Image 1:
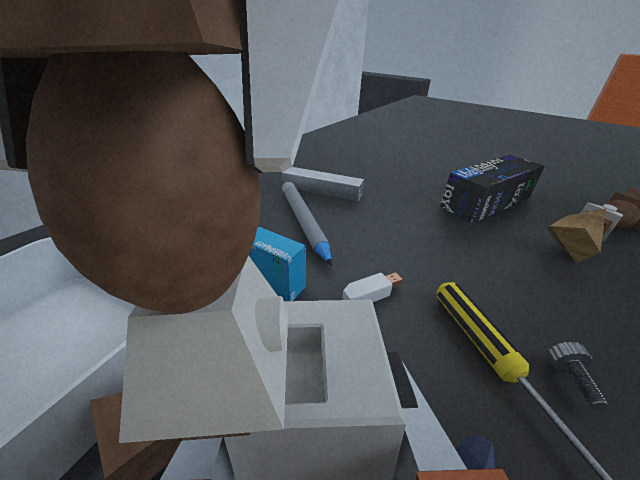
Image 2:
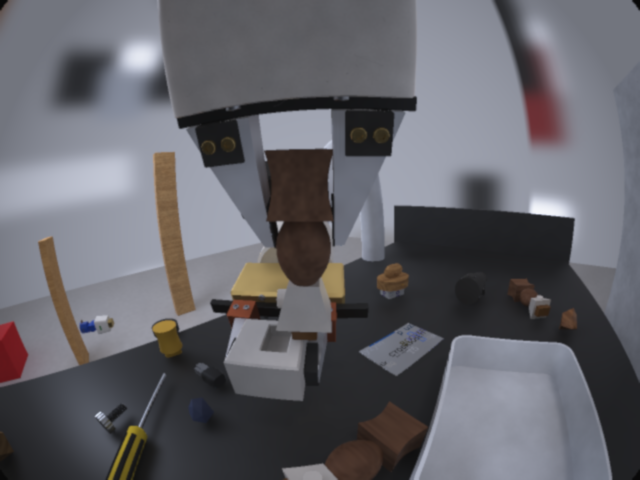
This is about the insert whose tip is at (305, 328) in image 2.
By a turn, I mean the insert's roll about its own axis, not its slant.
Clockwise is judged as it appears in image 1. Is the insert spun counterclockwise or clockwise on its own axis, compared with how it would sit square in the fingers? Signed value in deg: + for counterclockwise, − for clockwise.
0
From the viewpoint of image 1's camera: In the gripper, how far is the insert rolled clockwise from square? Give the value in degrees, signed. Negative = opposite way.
0
